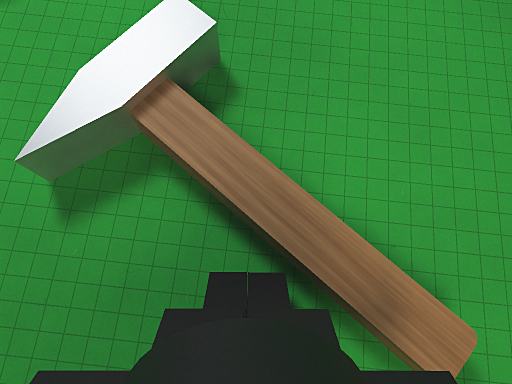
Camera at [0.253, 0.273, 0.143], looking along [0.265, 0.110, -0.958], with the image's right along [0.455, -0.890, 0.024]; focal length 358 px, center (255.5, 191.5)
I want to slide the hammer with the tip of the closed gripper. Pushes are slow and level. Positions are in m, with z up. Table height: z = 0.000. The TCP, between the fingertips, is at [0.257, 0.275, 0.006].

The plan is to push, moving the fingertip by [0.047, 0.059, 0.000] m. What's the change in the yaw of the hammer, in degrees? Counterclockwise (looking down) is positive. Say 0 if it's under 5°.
27

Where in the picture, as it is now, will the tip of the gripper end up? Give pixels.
[173, 119]
